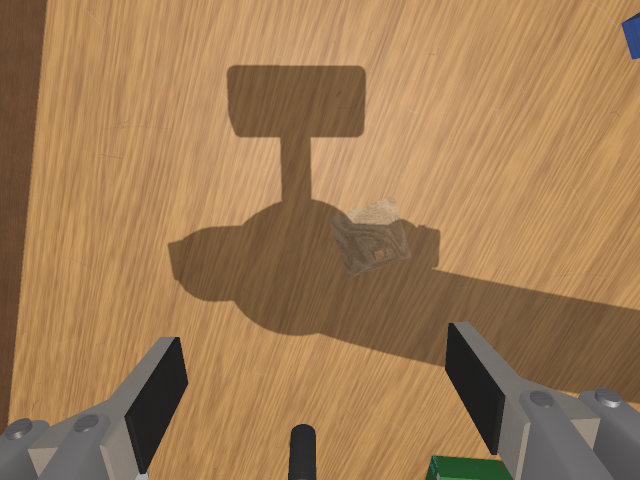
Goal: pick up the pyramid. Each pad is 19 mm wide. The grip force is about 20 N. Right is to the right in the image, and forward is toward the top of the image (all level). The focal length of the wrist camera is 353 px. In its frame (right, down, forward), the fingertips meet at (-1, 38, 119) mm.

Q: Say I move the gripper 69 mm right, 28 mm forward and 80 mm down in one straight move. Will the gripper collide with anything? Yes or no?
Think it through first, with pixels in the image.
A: Path of the gripper's tip: (315, 353) to (444, 213)
Height above the table: 128 mm to 48 mm
Nothing is in the way.
Answer: No

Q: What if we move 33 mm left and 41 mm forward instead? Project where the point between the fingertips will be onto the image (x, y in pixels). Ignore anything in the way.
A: (206, 238)

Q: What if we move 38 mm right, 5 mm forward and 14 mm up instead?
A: (443, 366)

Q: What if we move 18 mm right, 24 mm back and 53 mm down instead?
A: (350, 328)

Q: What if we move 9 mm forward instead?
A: (315, 330)

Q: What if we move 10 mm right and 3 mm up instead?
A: (346, 357)

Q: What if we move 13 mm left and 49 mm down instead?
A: (287, 289)

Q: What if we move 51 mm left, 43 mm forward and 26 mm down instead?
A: (175, 211)
